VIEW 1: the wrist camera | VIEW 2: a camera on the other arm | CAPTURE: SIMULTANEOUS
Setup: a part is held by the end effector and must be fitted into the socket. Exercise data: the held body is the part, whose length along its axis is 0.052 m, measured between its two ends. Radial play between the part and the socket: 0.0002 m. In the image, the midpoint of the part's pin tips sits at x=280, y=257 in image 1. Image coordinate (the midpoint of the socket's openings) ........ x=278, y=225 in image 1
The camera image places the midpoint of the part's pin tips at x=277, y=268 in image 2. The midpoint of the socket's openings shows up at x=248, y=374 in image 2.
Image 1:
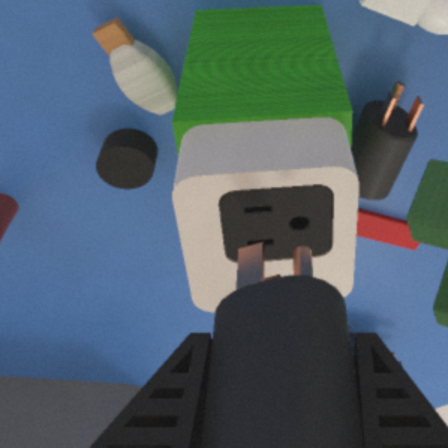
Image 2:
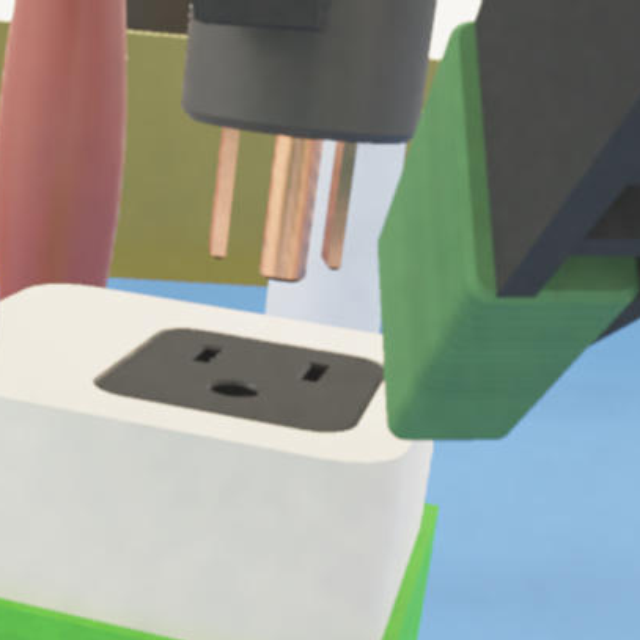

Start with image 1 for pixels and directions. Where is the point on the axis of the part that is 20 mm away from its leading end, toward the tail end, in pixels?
x=281, y=329

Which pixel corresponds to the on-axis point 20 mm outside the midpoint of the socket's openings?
x=281, y=287

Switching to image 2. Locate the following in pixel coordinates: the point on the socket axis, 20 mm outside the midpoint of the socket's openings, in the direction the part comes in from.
x=268, y=194

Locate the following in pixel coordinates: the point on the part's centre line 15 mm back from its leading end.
x=295, y=127

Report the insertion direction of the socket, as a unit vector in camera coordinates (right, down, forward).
[-0.09, 0.95, 0.30]

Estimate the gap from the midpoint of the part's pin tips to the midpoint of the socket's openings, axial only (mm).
12.3

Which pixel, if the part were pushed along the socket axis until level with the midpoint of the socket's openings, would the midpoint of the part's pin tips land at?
x=264, y=376

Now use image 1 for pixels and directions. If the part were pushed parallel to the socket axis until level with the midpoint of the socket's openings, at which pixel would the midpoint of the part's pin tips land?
x=277, y=220

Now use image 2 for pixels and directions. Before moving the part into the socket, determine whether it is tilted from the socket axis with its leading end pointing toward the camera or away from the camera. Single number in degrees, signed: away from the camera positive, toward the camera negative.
-2.1

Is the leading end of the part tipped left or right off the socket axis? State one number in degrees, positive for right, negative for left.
-0.5

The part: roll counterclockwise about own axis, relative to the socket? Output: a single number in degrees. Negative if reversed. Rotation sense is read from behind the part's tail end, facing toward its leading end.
17.7

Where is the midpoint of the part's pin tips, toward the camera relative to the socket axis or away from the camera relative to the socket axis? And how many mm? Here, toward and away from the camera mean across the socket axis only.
0.4 mm toward
